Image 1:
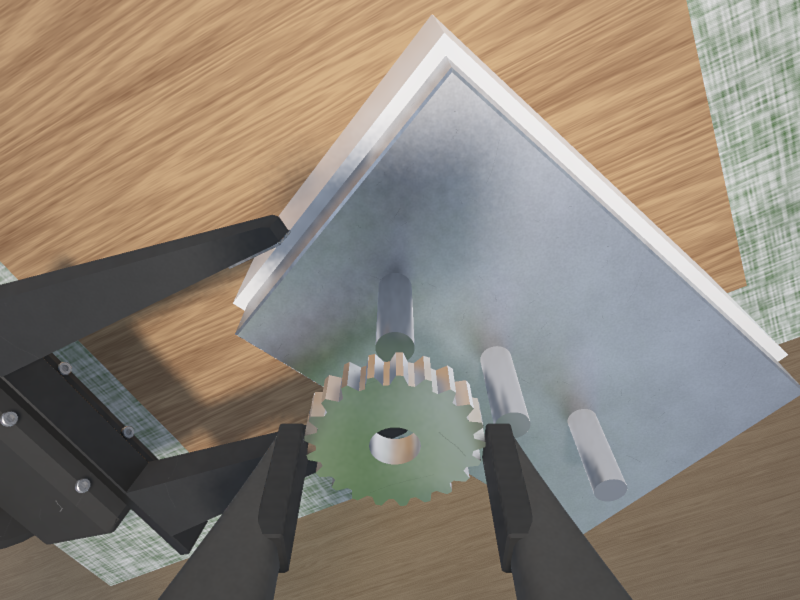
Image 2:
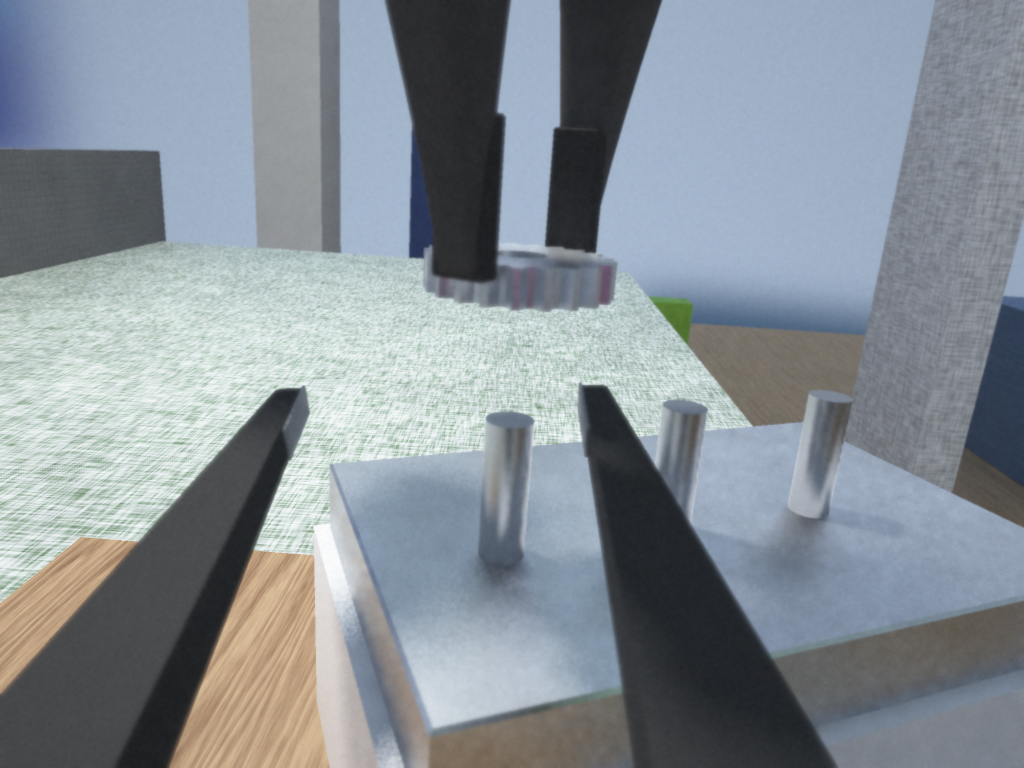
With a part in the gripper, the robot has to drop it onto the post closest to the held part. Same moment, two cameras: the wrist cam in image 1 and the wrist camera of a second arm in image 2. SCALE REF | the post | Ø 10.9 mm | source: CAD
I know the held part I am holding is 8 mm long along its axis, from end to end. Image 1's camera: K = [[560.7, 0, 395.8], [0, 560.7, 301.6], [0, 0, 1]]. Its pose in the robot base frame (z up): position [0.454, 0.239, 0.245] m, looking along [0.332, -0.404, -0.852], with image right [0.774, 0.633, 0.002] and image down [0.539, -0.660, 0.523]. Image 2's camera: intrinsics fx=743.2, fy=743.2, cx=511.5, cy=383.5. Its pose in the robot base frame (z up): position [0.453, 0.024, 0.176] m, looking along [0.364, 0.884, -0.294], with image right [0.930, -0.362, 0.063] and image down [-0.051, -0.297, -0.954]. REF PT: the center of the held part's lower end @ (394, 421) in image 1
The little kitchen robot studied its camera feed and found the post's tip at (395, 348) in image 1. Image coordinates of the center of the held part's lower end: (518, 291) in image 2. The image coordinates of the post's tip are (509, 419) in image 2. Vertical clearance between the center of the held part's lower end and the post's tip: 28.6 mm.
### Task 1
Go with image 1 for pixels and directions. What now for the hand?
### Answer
It's lined up and straight, so slide it straight on.
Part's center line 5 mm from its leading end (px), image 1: (394, 437)
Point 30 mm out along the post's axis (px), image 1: (395, 425)
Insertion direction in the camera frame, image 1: [0.00, -0.52, 0.85]
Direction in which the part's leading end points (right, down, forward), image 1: [0.00, -0.52, 0.85]
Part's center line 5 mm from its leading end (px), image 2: (520, 267)
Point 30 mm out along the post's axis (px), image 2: (518, 285)
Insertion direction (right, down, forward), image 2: [-0.06, 0.95, 0.29]
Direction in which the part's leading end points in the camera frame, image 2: [-0.06, 0.95, 0.29]
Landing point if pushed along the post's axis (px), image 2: (509, 419)
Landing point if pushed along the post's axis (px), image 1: (395, 348)
